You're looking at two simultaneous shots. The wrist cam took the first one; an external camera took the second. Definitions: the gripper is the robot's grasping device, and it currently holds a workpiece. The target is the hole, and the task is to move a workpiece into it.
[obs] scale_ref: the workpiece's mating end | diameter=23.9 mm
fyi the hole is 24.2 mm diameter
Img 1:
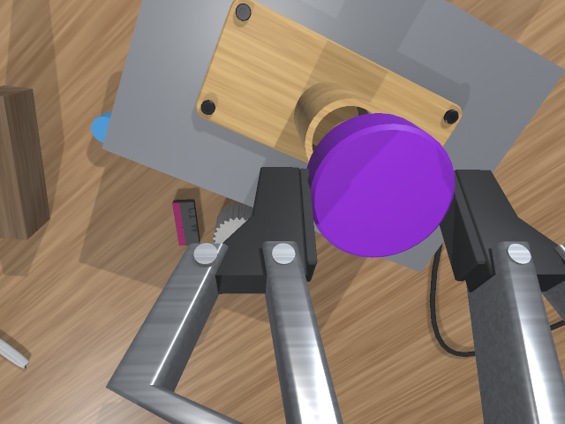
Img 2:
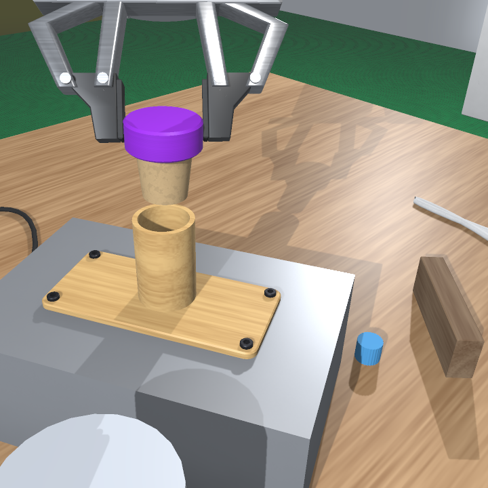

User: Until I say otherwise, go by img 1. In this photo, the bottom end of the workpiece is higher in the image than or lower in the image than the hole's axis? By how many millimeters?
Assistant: 0.4 mm higher
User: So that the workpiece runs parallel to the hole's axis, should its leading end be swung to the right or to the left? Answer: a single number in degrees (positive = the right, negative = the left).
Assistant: -1
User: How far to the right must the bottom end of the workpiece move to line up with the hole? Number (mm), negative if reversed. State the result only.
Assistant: 1.3
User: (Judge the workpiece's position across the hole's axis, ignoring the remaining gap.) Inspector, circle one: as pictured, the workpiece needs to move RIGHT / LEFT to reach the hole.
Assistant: Right
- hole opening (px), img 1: x=347, y=142
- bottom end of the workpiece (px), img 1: x=352, y=151
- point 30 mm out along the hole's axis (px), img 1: x=370, y=171
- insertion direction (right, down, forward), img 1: [-0.04, -0.43, 0.90]
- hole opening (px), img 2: x=163, y=218
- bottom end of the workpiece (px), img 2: x=165, y=194
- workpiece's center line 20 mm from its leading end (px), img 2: x=164, y=153
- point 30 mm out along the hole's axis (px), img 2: x=160, y=158
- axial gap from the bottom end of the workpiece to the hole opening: 12.5 mm
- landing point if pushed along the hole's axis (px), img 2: x=166, y=218
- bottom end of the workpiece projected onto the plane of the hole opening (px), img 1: x=343, y=141
